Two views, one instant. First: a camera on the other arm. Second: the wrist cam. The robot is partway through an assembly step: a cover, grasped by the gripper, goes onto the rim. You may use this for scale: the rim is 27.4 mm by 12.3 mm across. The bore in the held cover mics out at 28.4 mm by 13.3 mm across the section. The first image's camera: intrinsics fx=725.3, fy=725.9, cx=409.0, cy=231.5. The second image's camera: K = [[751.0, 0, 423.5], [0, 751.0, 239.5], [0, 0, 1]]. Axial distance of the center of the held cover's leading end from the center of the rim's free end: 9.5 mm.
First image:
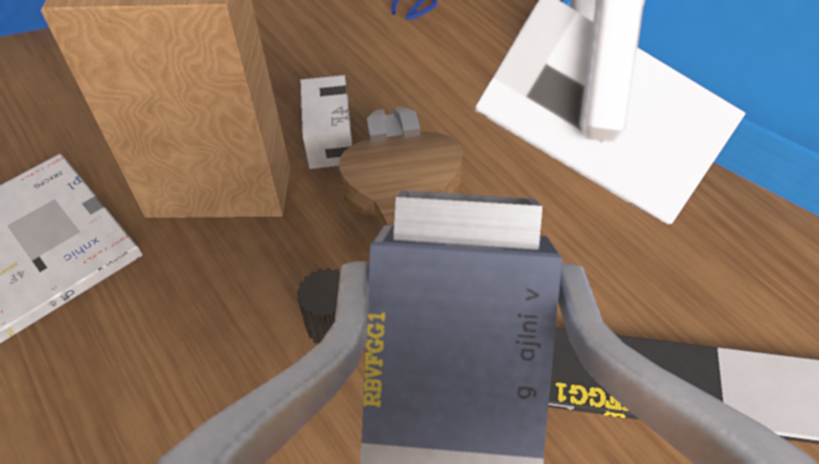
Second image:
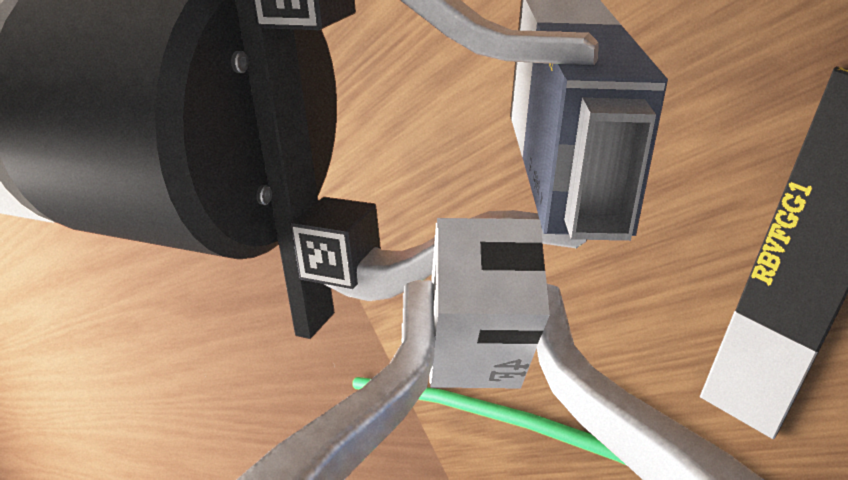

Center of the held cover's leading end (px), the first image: [564, 163]
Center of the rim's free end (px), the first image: [468, 197]
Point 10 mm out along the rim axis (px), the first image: [471, 146]
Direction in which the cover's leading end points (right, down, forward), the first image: [-0.51, 0.85, 0.17]
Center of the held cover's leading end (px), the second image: [479, 265]
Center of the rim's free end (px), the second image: [611, 179]
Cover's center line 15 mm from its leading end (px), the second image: [483, 335]
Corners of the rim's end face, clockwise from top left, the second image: [590, 112], [656, 114], [630, 240], [570, 239]
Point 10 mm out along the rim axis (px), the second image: [623, 204]
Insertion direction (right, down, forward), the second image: [0.00, -0.51, 0.86]
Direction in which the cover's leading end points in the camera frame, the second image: [0.00, -0.85, 0.53]
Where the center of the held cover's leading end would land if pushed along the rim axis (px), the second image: [476, 239]
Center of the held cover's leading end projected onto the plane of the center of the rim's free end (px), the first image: [559, 222]
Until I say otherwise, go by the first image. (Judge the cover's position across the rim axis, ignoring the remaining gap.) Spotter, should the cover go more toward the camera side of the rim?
No
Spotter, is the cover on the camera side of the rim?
Yes
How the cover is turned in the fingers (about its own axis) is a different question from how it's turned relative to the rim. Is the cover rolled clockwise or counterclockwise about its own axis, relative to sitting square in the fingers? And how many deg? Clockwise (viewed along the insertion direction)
Clockwise, 0.1°
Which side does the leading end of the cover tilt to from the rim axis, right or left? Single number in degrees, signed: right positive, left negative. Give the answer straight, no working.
-27.2
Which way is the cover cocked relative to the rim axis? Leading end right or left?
Left
